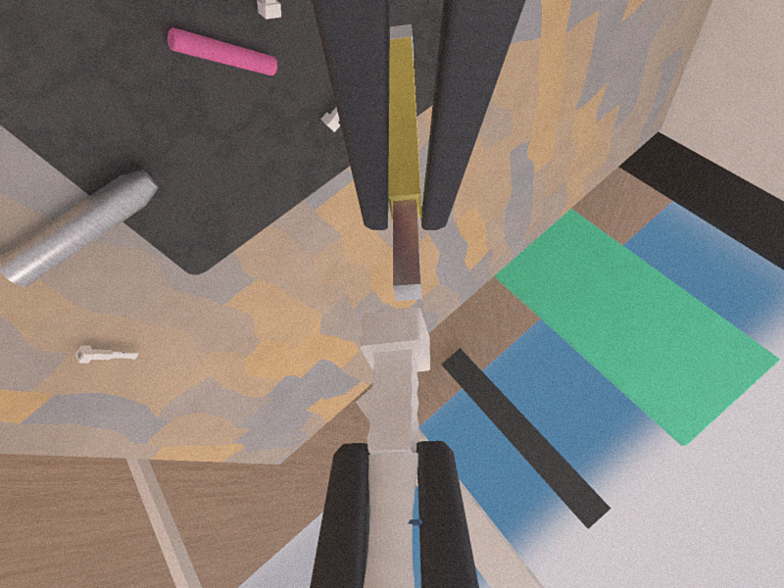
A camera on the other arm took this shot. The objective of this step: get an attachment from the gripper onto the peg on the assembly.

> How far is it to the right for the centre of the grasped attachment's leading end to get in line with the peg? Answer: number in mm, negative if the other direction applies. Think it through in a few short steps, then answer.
Leading end at (397, 325), peg at (407, 292)
Gap along the axis ≈ 6.5 mm
Pushed straight on, it lands at (397, 300)
Its miss has a component of 11.0 px to the left
Scale that way ≈ 4.44 px/mm
Offset = 11.0 / 4.44 = 2.5 mm
Answer: 2.5

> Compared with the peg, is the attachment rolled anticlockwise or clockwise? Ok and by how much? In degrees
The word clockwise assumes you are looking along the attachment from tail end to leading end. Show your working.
Across its leading end, its midline runs from (370, 328) to (425, 322)
Matched to the peg, that would run from (369, 326) to (425, 324)
So it's rolled about 8° anticlockwise
Answer: Anticlockwise, 8 deg

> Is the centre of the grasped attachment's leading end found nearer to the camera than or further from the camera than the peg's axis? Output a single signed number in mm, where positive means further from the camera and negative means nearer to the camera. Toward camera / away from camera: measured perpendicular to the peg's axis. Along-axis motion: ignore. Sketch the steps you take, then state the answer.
Leading end at (397, 325), peg at (407, 292)
Gap along the axis ≈ 6.5 mm
Pushed straight on, it lands at (397, 300)
Its miss has a component of 7.9 px further from the camera
Scale that way ≈ 2.48 px/mm
Offset = 7.9 / 2.48 = 3.2 mm
Answer: 3.2

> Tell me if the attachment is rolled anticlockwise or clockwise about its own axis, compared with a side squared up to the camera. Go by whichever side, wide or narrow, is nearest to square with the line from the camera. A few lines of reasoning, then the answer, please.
Across its leading end, its midline runs from (370, 328) to (425, 322)
Square to the camera, that would run from (369, 324) to (425, 326)
So it's rolled about 15° anticlockwise
Answer: Anticlockwise

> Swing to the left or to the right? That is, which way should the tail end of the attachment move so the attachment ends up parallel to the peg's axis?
Right

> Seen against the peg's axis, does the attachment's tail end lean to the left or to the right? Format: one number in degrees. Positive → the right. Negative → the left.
-2

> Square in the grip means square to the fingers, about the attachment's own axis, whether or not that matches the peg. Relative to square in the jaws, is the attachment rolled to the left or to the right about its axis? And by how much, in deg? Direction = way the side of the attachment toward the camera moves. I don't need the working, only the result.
Left, 8 deg

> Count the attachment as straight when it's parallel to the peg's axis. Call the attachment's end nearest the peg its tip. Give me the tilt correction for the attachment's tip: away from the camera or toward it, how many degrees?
Toward the camera, 4°

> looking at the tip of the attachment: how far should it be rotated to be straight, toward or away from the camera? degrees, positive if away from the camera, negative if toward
-4°

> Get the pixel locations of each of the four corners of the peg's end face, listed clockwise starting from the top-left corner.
(393, 285), (420, 284), (422, 299), (395, 300)

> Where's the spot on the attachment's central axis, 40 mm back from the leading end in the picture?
(390, 527)

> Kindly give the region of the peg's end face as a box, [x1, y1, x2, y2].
[393, 284, 422, 300]

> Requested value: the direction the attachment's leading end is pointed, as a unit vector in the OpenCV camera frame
[0.04, -0.78, 0.63]

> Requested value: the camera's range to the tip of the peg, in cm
9.8 cm

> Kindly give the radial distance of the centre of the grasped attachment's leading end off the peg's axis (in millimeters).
4.0 mm
